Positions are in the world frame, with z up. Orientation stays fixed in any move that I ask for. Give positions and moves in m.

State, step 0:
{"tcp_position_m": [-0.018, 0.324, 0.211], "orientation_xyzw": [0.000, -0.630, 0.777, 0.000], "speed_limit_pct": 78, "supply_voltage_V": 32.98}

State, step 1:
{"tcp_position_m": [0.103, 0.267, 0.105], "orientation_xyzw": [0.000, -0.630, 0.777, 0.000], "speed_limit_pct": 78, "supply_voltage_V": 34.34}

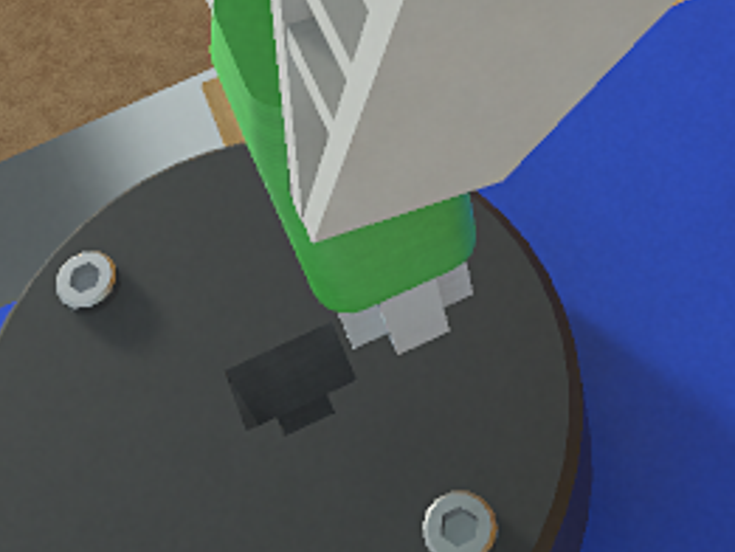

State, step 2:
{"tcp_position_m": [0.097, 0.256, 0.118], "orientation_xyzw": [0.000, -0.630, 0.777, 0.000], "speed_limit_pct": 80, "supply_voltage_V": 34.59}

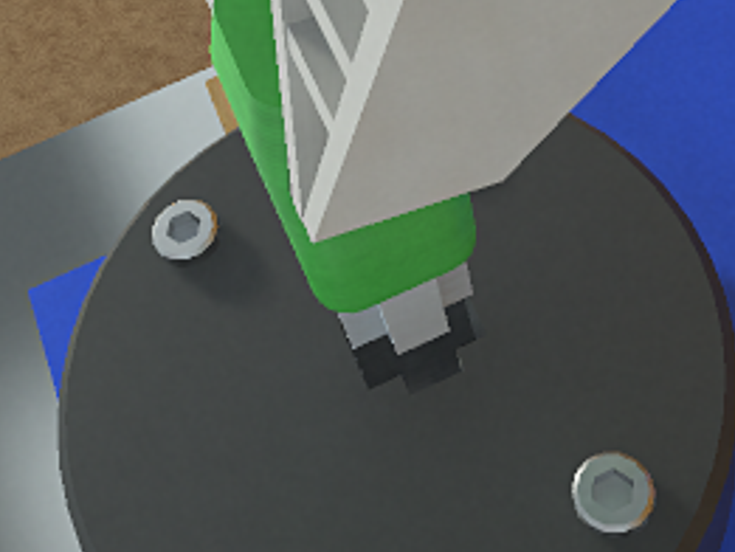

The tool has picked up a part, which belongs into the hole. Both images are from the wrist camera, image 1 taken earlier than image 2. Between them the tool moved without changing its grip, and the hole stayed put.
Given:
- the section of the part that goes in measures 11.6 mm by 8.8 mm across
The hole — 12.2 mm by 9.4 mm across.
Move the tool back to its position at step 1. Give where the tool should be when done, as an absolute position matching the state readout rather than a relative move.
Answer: [0.103, 0.267, 0.105]
